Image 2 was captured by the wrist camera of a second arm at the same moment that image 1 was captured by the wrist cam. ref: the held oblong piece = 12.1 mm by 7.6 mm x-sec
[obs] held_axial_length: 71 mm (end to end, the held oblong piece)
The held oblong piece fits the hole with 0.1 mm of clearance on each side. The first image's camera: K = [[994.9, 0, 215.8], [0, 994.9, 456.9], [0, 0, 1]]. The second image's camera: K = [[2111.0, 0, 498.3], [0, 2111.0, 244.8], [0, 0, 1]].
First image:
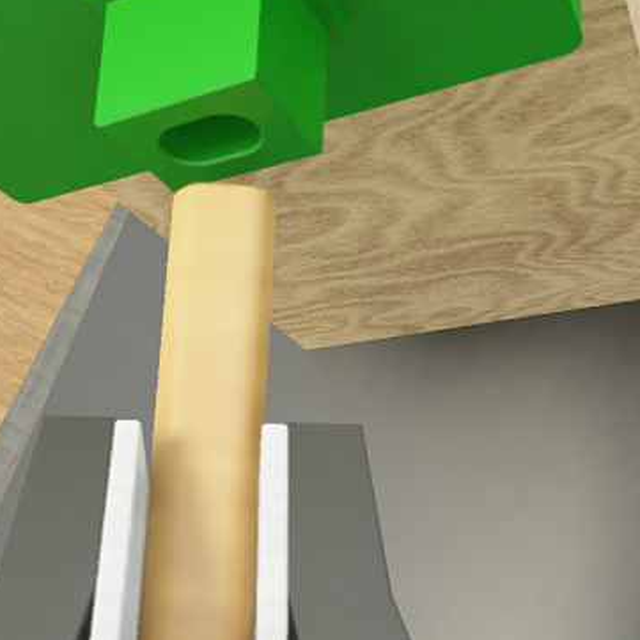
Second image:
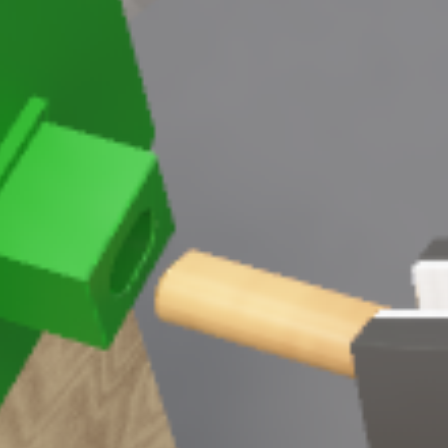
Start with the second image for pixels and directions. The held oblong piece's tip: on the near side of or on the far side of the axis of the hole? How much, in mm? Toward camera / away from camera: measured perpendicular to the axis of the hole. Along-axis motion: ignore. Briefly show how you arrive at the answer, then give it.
The second image: tip at (172, 283), hole at (133, 253)
The first image: tip at (225, 197), hole at (209, 141)
Let g be the gap along the axis, d the offset away from the second image's camera, and s the offset downward in the second image
s ≈ 2.3 mm
In the second image it looks 6.0 mm out along the axis: 0.93 g + 0.38 d = 6.0
In the first image it looks 2.3 mm across the axis (right is positive): 0.89 d - 0.45 s = 2.3
Solving: g = 4.9 mm, d = 3.7 mm
Answer: 3.7 mm to the far side
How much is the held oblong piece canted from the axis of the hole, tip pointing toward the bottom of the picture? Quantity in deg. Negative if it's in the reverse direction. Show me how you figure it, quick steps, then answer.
Tip at (172, 283)
20 mm back along its center line: (313, 325)
If it were straight, that would be at (313, 325)
The difference has a component of 0.0 px toward the top of the picture
At about 7.79 px/mm, that's 0.0 / 7.79 = 0.0 mm
Its rear end leans asin(0.0 / 20) = 0° that way
Answer: 0
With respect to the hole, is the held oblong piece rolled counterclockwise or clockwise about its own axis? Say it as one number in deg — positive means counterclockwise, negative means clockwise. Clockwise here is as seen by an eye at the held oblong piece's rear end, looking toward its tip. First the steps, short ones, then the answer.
Across its tip, its midline runs from (170, 303) to (174, 263)
Matched to the hole, that would run from (176, 296) to (169, 270)
So it's rolled about 30° clockwise
Answer: -30
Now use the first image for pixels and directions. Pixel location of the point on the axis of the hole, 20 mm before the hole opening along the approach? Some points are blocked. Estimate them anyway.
(197, 301)
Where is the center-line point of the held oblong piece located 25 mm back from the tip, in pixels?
(211, 399)
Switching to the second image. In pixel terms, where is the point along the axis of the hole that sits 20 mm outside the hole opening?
(274, 295)
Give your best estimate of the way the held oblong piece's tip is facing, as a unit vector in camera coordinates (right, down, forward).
[-0.94, -0.27, 0.22]
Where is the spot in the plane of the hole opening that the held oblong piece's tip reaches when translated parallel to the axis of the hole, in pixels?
(138, 273)
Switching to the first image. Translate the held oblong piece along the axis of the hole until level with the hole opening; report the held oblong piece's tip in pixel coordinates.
(227, 160)
